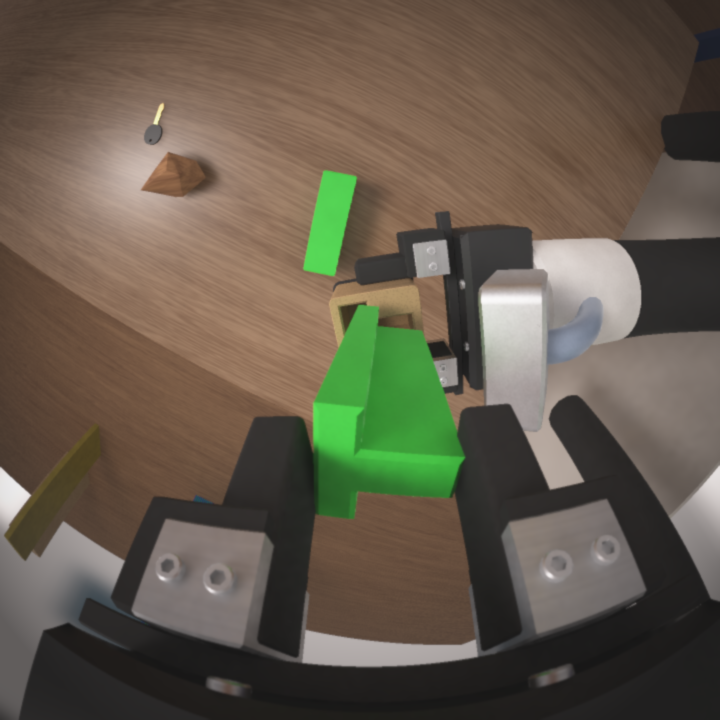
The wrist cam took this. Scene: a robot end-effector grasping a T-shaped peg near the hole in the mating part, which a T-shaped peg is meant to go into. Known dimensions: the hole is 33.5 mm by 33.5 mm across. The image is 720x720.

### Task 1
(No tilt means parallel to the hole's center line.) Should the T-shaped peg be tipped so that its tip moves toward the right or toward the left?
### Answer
Its tip should move toward the left.
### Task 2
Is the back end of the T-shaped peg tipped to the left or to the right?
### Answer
left
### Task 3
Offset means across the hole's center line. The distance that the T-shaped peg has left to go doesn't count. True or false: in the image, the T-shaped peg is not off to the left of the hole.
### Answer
True
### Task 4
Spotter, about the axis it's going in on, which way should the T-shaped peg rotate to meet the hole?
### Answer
Counterclockwise
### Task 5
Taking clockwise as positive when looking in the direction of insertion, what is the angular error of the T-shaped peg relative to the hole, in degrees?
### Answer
13.9°
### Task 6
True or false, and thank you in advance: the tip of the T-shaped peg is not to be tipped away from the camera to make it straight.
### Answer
True
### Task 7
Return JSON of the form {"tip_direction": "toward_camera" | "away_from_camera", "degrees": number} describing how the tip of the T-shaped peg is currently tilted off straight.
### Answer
{"tip_direction": "away_from_camera", "degrees": 5.0}
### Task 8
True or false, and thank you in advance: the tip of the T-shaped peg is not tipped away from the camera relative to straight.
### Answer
False
